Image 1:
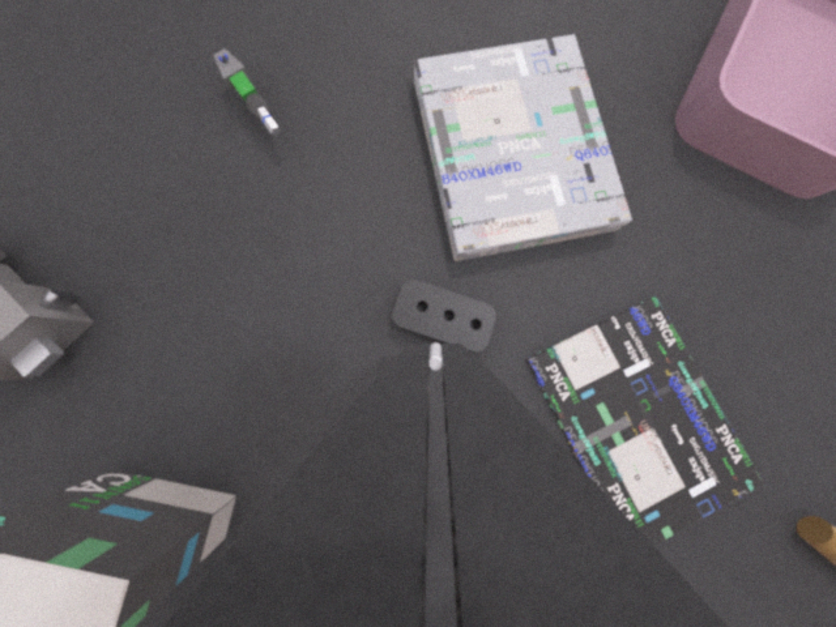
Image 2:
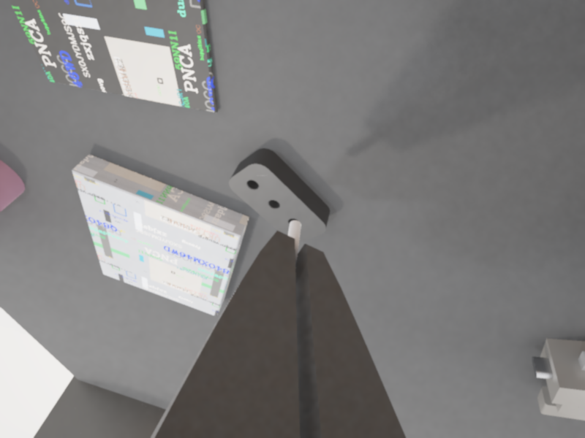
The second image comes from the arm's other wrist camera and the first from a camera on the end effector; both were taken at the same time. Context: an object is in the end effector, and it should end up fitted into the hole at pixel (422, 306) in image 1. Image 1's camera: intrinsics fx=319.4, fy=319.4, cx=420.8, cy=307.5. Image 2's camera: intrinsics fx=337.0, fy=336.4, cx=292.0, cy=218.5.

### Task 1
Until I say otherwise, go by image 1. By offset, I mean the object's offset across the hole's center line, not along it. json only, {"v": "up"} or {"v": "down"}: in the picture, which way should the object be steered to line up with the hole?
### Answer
{"v": "up"}

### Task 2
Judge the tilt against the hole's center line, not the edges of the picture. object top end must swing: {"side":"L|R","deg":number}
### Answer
{"side":"R","deg":4}

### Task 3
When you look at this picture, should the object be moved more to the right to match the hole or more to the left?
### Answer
left

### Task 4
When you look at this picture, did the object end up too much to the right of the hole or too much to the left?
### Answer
right

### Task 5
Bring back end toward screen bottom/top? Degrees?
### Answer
Toward screen top, 10°

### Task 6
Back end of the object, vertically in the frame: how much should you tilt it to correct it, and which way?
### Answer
10°, up
